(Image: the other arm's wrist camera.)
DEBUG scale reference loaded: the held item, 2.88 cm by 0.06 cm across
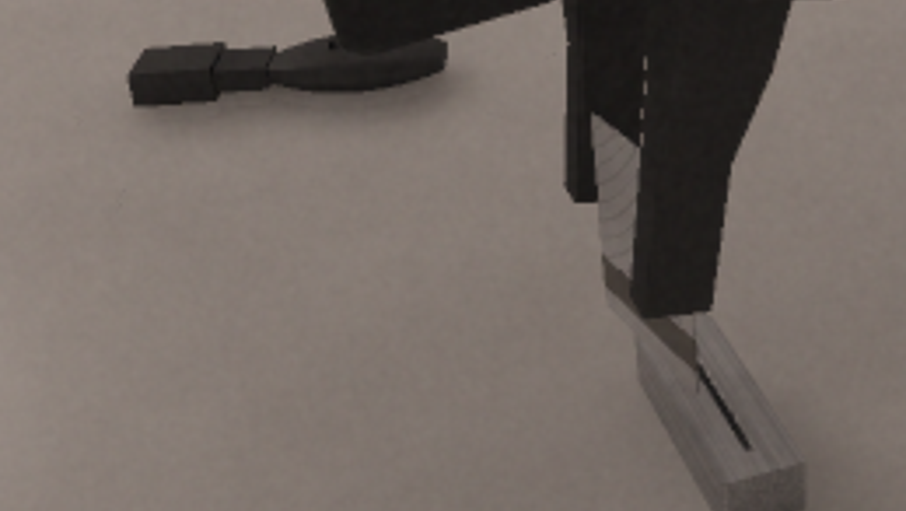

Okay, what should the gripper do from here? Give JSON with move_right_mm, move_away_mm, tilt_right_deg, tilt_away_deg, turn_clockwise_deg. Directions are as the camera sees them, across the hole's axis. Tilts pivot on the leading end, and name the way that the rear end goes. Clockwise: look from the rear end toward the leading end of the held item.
{"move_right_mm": 9.4, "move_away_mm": -8.3, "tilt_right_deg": 0, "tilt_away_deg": 0, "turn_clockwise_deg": 11}
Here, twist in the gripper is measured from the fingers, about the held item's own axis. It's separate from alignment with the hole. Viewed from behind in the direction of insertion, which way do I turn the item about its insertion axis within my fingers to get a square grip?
Clockwise
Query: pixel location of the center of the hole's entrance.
(715, 393)
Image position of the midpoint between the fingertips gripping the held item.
(633, 243)
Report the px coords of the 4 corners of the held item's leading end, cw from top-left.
(608, 306), (611, 305), (697, 390), (694, 392)
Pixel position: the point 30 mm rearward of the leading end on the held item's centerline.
(637, 181)
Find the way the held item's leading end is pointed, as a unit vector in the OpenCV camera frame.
[0.07, 0.86, 0.51]
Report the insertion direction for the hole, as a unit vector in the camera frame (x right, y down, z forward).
[0.07, 0.86, 0.51]
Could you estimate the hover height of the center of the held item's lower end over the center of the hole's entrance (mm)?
4 mm
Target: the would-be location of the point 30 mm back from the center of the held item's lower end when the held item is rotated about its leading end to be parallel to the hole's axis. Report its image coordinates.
(637, 181)
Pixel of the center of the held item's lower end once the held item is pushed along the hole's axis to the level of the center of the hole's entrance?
(652, 365)
